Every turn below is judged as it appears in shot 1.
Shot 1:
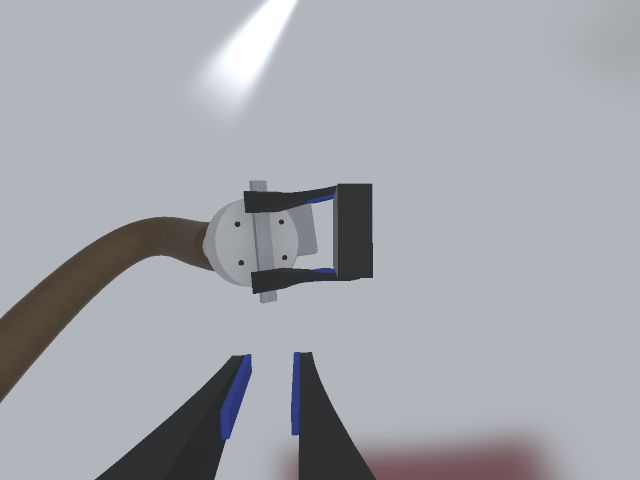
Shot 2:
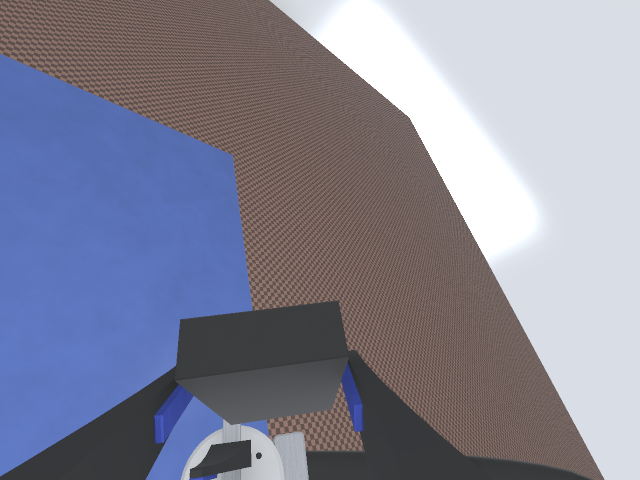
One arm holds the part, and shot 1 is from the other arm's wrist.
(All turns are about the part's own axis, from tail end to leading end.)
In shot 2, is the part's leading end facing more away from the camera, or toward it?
away
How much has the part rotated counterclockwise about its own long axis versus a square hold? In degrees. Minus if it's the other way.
-5
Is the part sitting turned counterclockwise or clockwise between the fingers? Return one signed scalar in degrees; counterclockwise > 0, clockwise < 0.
-5
